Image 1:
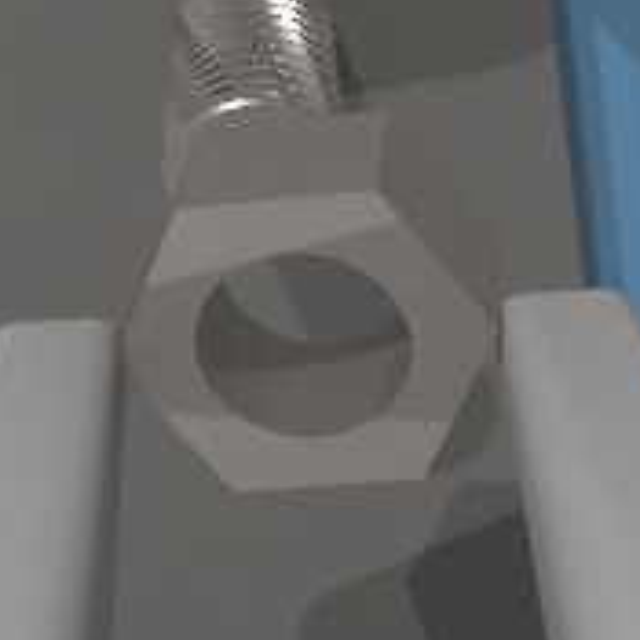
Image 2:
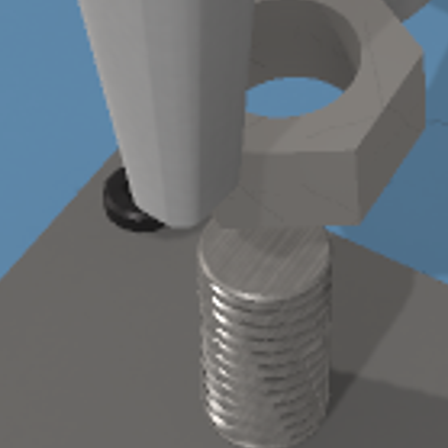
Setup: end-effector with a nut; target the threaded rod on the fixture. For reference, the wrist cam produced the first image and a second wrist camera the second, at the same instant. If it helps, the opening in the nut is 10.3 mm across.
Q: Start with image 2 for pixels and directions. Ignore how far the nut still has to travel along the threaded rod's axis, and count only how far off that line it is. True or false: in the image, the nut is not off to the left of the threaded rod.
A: True
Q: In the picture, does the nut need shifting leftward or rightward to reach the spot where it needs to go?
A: It needs shifting leftward.
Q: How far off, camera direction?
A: 2.6 mm too far from the camera.
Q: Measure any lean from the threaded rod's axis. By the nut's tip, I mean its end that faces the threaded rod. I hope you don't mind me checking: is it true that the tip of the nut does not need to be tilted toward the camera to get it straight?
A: No
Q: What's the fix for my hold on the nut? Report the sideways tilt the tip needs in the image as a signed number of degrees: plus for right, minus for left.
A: -4°
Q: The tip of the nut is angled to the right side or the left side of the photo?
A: It is angled to the right side.
